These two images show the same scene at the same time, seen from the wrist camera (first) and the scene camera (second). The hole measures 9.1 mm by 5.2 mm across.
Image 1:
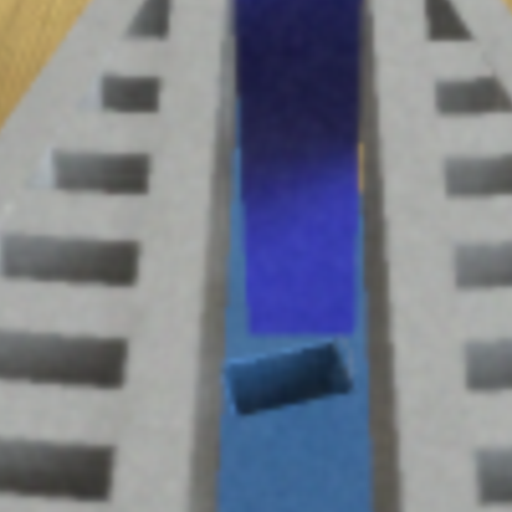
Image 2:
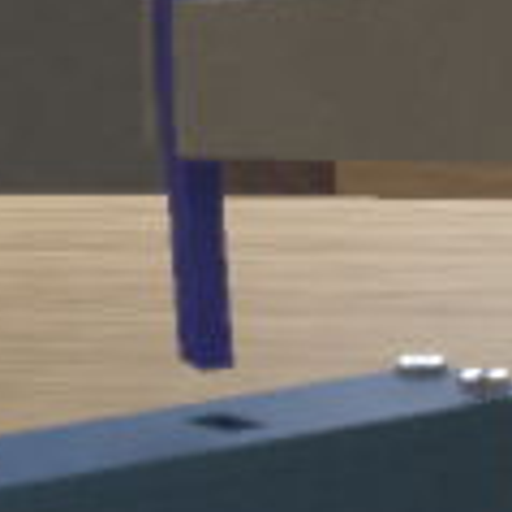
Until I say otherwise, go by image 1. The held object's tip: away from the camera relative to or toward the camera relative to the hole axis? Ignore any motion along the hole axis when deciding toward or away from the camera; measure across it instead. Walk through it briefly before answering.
Image 1: tip at (301, 318), hole at (285, 377)
Image 2: tip at (206, 364), hole at (225, 422)
Let g be the gap along the axis, d the offset away from image 1's camera, and s the offset to the right in image 1
s ≈ 1.2 mm
In image 1 it looks 4.9 mm out along the axis: 0.54 g + 0.84 d - 0.01 s = 4.9
In image 2 it looks 6.5 mm out along the axis: 0.98 g - 0.06 d + 0.19 s = 6.5
Solving: g = 6.5 mm, d = 1.7 mm
Answer: Away
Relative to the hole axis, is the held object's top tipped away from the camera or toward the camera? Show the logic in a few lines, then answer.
If it were straight, the held object would be seen about 35° from end-on
It's seen about 37° from end-on
Its top leans 37 - 35 = 2° away from the camera, so its tip points toward the camera
Answer: Away
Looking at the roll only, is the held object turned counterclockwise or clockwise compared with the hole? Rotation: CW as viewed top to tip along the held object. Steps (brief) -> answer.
Across its tip, its midline runs from (249, 317) to (353, 317)
Matched to the hole, that would run from (251, 329) to (351, 306)
So it's rolled about 17° clockwise
Answer: Clockwise
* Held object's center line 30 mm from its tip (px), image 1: (298, 49)
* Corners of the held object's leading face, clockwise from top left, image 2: (178, 360), (213, 355), (234, 368), (199, 373)
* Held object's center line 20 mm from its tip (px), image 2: (194, 188)
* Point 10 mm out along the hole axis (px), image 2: (223, 334)
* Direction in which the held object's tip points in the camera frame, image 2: [0.06, 0.99, 0.08]
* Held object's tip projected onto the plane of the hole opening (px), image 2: (208, 422)
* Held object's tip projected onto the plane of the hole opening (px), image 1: (301, 361)
